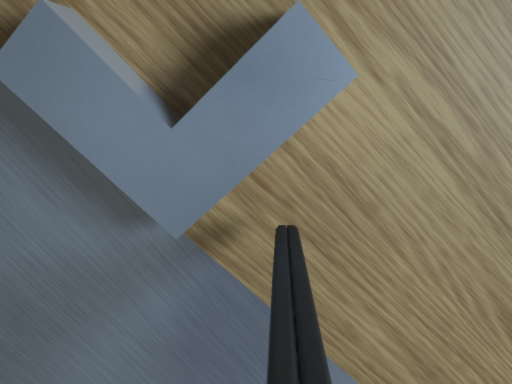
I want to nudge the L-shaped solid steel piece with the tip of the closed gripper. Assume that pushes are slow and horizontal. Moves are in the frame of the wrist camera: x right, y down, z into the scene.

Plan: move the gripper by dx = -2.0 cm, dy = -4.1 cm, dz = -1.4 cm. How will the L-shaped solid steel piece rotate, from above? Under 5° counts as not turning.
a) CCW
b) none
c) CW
a
